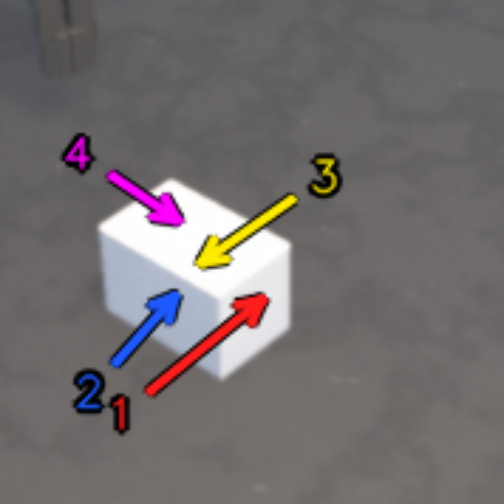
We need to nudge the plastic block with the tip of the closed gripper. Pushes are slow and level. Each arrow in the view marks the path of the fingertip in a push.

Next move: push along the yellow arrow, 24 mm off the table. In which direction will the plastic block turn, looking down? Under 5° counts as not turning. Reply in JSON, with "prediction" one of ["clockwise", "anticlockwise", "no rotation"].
{"prediction": "no rotation"}
